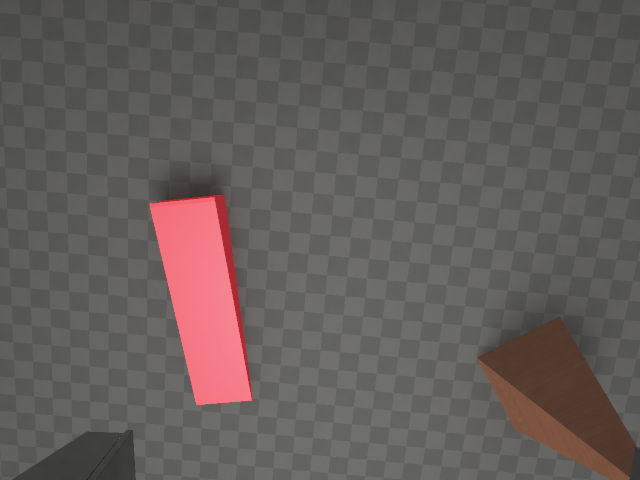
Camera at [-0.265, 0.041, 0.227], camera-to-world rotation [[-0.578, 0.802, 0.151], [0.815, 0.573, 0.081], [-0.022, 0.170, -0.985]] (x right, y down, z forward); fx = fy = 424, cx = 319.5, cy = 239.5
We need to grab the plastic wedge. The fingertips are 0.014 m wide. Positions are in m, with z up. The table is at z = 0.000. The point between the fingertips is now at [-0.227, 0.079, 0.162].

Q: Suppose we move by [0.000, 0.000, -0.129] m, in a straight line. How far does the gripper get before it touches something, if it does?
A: All the way
